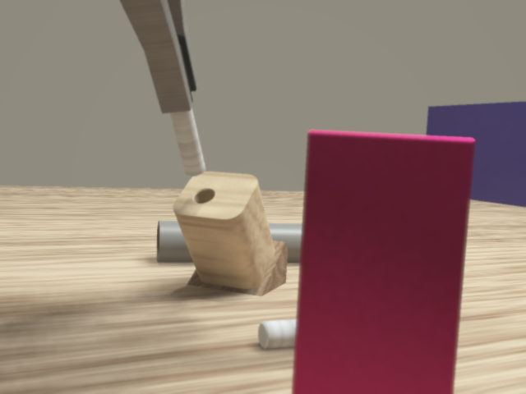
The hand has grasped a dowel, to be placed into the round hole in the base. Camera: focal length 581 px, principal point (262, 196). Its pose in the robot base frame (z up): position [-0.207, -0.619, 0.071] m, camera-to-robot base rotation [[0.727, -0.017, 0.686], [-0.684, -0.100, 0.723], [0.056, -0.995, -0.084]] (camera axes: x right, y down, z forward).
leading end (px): (195, 171)
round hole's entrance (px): (203, 195)
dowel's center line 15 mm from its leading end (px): (188, 143)
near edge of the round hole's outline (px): (205, 201)
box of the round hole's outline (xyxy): [193, 189, 214, 202]
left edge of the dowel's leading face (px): (186, 173)
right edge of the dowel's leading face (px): (204, 169)
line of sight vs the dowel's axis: 58.5 deg
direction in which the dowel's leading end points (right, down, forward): [0.13, 0.81, 0.58]
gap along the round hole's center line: 12.4 mm
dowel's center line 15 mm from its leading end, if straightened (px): (186, 144)
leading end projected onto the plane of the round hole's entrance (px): (202, 191)

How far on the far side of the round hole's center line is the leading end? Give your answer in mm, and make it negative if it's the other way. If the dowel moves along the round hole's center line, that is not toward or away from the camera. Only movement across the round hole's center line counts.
3.3

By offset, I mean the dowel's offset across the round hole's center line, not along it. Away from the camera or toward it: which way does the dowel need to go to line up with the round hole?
toward

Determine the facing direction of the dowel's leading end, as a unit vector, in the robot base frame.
[0.48, 0.25, -0.84]

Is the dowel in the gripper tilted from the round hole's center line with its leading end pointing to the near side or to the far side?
near side

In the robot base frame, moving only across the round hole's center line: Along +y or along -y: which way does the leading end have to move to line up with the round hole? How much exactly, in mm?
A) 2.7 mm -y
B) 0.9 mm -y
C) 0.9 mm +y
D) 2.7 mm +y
A

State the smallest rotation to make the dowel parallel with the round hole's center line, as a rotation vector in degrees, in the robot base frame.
[1, -5, -1]

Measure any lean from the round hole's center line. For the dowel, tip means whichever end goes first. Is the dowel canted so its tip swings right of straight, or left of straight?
Left

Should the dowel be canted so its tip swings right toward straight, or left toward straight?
Right

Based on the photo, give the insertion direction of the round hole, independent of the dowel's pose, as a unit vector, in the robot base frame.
[0.55, 0.25, -0.80]
